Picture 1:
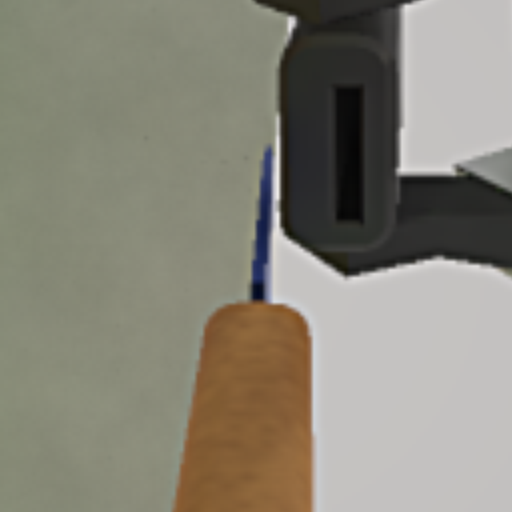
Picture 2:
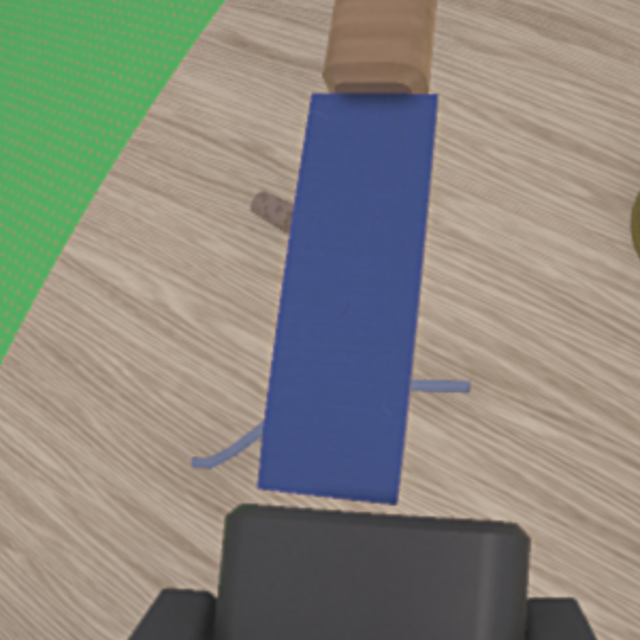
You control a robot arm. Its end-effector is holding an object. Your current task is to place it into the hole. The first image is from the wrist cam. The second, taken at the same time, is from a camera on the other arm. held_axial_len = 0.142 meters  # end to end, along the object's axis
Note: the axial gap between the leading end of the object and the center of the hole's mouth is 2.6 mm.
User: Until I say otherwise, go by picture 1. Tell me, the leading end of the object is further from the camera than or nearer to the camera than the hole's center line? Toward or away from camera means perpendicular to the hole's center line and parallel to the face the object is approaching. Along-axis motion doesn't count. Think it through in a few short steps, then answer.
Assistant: Picture 1: tip at (268, 206), hole at (347, 157)
Picture 2: tip at (326, 497), hole at (365, 515)
Let g be the gap along the axis, d the offset away from picture 1's camera, and s the offset to the right in picture 1
s ≈ -9.2 mm
In picture 1 it looks 8.8 mm out along the axis: 0.31 g + 0.95 d + 0.07 s = 8.8
In picture 2 it looks 1.8 mm out along the axis: 1.0 g - 0.02 d + 0.06 s = 1.8
Solving: g = 2.5 mm, d = 9.1 mm
Answer: Further

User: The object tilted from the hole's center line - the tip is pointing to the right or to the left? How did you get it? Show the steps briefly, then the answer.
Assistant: Tip at (268, 206)
50 mm back along its center line: (258, 340)
If it were straight, that would be at (221, 358)
The difference has a component of 32.3 px to the right
At about 9.09 px/mm, that's 32.3 / 9.09 = 3.6 mm
Its back end leans asin(3.6 / 50) = 4° that way, so its tip points to the left
Answer: Left

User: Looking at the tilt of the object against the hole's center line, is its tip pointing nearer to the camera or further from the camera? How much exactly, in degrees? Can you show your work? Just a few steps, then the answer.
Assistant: If it were straight, the object would be seen about 21° from end-on
It's seen about 17° from end-on
Its back end leans 21 - 17 = 4° nearer to the camera, so its tip points further from the camera
Answer: Further, 4 deg

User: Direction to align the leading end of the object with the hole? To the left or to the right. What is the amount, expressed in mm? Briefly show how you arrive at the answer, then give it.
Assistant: Tip at (268, 206), hole at (347, 157)
Gap along the axis ≈ 2.6 mm
Pushed straight in, it lands at (270, 200)
Its miss has a component of 64.3 px to the left
Scale that way ≈ 6.95 px/mm
Offset = 64.3 / 6.95 = 9.3 mm
Answer: Right, 9.3 mm
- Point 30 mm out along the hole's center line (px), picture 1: (334, 231)
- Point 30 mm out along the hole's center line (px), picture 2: (386, 256)
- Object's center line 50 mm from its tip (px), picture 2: (370, 129)
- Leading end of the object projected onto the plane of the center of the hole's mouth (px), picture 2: (324, 518)
